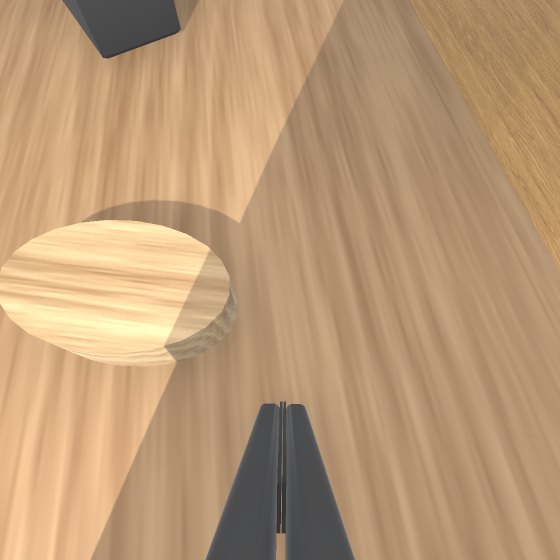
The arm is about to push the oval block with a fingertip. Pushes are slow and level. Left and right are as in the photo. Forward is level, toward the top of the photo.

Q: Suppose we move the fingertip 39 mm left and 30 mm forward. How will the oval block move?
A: It slides along with almost no turn.

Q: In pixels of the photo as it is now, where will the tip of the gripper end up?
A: (178, 334)

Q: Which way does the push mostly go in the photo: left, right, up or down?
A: left

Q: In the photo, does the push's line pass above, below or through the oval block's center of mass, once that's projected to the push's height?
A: Through it
